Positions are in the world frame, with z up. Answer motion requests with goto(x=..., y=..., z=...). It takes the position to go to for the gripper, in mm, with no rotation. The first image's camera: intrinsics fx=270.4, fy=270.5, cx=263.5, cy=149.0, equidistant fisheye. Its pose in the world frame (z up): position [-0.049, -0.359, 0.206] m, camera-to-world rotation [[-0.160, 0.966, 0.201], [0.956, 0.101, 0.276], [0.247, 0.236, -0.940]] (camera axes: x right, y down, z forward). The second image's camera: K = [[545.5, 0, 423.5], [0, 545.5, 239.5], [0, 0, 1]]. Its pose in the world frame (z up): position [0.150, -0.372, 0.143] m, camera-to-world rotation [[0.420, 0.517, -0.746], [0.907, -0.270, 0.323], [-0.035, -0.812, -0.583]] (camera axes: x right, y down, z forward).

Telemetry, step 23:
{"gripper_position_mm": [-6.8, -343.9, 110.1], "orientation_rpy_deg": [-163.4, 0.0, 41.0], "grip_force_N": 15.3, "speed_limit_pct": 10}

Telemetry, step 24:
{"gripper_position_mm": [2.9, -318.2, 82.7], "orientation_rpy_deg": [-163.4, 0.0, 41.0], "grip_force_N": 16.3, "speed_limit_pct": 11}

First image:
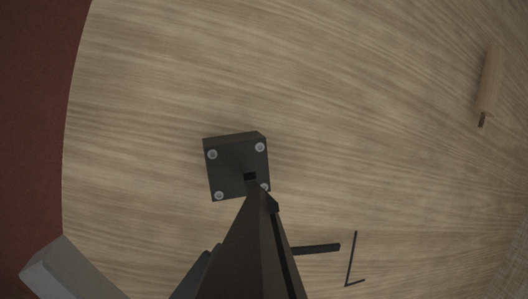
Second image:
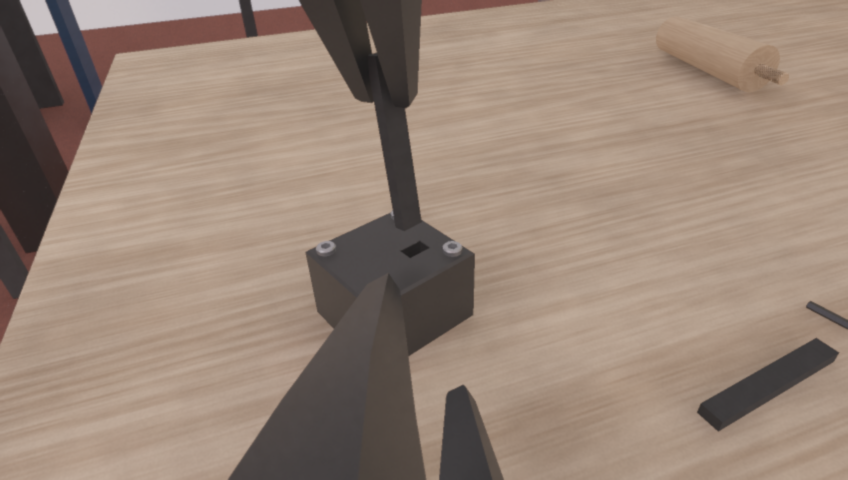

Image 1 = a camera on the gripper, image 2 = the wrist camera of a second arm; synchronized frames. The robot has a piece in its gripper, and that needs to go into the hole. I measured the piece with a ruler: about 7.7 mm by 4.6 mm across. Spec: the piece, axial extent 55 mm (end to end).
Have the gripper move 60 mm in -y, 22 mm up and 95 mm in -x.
goto(x=-92.1, y=-378.2, z=104.7)
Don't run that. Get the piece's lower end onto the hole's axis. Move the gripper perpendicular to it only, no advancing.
goto(x=1.2, y=-315.8, z=82.7)
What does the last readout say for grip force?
16.3 N
